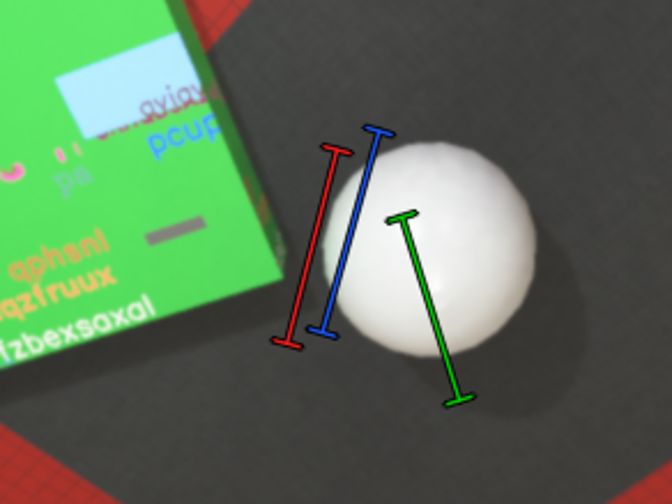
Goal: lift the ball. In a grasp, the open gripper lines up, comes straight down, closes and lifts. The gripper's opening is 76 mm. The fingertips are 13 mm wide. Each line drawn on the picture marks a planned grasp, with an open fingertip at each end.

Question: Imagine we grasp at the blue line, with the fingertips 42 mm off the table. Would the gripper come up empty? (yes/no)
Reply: yes
